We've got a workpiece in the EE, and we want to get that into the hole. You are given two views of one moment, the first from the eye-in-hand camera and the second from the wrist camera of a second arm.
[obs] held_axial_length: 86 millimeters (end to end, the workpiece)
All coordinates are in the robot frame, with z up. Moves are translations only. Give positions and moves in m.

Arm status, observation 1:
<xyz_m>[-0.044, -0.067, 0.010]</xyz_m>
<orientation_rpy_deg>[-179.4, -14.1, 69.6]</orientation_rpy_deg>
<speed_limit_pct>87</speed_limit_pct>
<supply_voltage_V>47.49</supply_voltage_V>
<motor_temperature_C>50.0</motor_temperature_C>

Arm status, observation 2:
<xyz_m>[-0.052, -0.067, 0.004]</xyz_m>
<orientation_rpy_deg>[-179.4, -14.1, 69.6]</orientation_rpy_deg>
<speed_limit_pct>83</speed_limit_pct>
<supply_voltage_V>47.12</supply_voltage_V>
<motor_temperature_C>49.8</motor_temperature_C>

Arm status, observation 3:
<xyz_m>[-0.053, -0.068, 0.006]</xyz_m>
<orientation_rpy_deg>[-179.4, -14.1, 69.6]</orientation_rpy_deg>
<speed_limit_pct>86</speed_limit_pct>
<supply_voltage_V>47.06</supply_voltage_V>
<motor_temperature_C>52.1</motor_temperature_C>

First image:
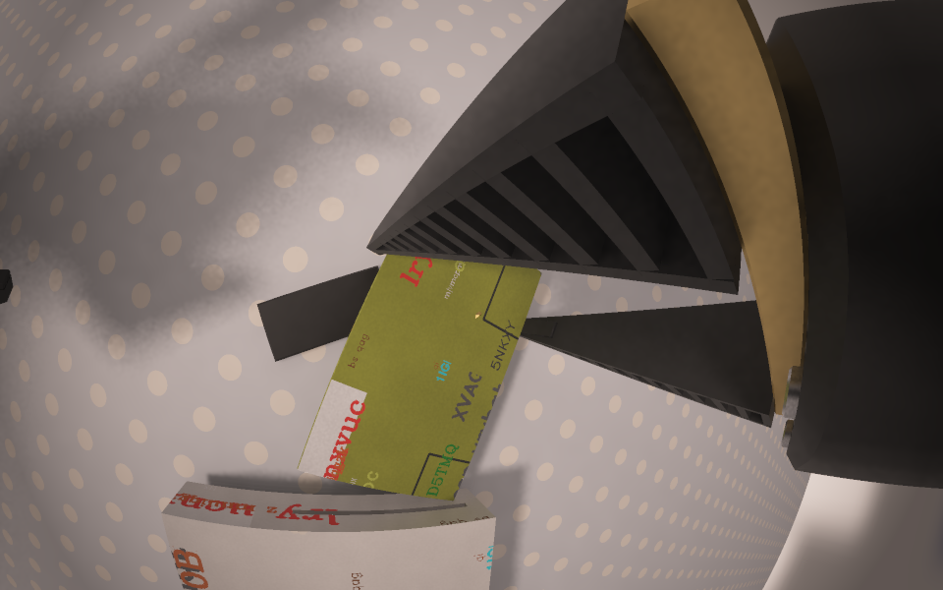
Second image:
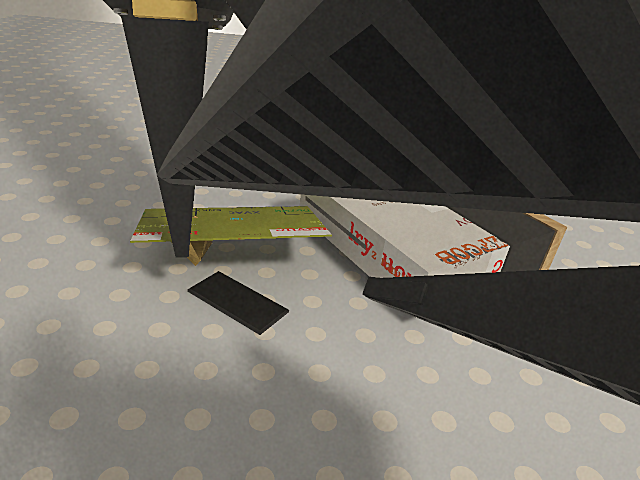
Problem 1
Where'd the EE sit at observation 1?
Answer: [-0.044, -0.067, 0.010]
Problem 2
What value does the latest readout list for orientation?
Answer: [-179.4, -14.1, 69.6]
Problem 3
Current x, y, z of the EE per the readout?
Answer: [-0.053, -0.068, 0.006]
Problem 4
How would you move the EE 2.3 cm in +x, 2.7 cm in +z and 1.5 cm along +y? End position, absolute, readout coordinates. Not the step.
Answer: [-0.030, -0.053, 0.033]
